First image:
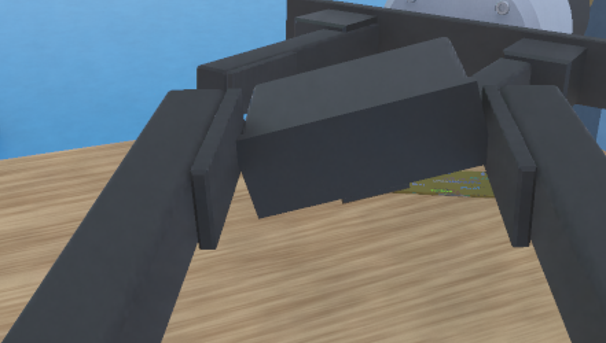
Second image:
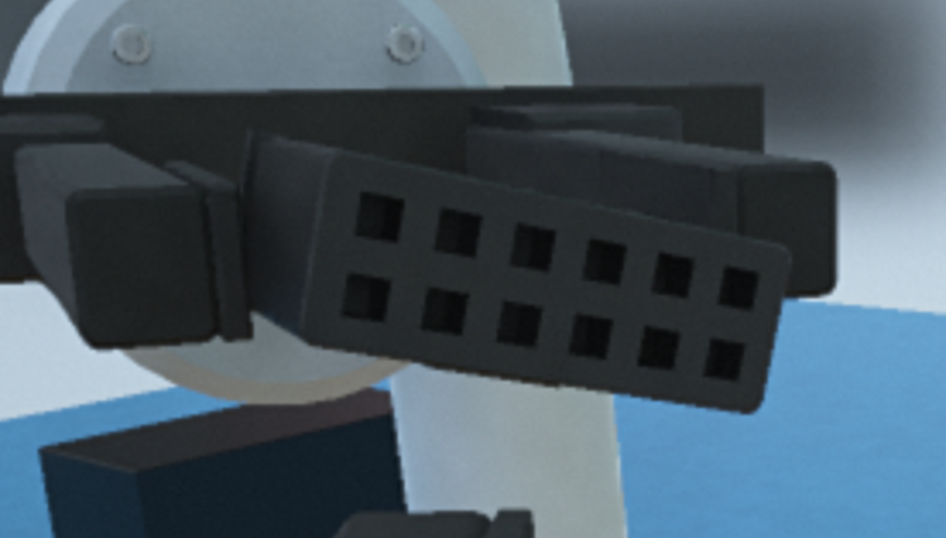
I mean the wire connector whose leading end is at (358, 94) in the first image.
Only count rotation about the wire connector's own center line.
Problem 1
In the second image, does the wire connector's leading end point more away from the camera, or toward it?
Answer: toward
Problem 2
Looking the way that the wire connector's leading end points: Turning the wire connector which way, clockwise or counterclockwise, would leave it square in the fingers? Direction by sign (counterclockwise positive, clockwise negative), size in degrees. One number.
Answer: -14
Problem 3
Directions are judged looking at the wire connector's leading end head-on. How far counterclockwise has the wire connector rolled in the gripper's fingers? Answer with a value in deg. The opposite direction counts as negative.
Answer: -14
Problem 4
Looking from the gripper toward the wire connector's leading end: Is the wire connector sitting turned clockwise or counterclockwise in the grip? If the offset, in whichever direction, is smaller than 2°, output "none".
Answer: counterclockwise
